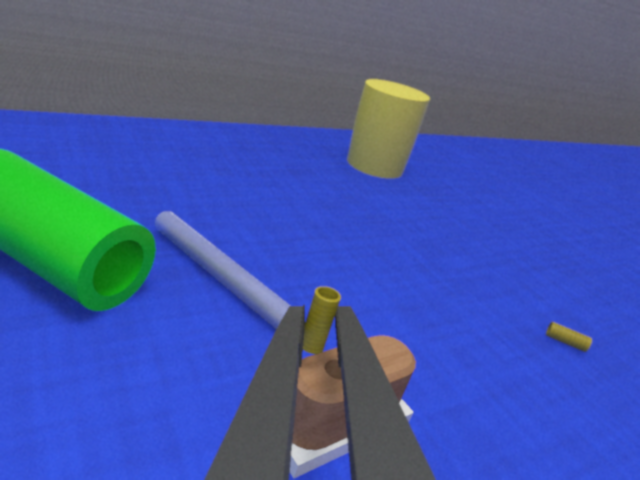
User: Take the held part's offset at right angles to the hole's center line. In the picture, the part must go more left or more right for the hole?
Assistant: More right
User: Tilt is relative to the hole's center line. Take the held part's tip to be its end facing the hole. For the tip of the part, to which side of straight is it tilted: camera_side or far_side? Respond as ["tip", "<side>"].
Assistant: ["tip", "camera_side"]
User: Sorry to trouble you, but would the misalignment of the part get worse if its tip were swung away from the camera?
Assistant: No
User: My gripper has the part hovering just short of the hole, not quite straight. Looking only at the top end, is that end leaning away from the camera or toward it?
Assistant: Away from the camera.
